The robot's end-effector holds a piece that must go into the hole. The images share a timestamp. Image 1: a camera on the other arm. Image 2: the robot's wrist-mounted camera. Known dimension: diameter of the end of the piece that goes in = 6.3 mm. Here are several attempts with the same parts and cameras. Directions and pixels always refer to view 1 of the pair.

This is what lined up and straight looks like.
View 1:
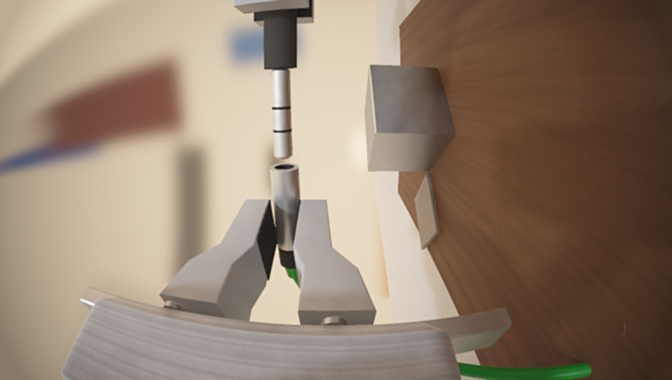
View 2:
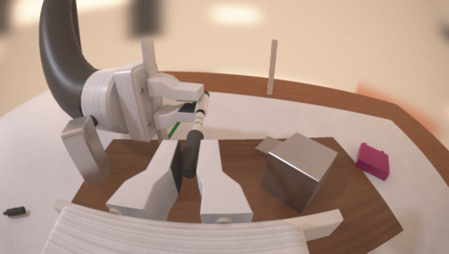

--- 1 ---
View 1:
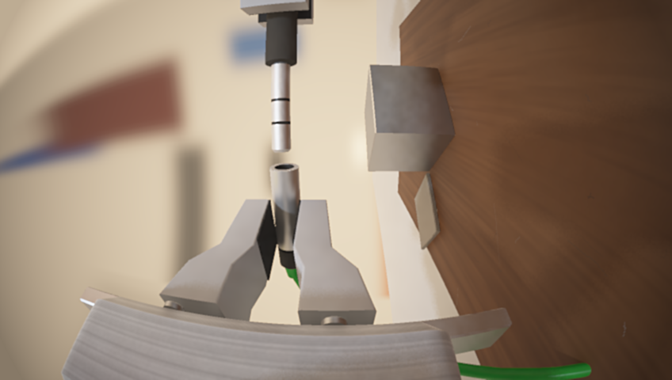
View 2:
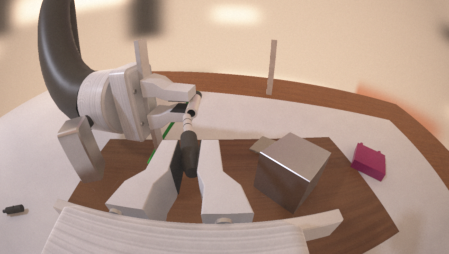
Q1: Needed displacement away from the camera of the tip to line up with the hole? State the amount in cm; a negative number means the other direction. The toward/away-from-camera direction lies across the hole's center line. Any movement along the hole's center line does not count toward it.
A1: +0.25
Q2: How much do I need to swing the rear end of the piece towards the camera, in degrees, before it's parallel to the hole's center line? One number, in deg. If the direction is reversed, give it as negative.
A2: +11
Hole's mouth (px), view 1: (284, 167)
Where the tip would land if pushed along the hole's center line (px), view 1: (282, 169)
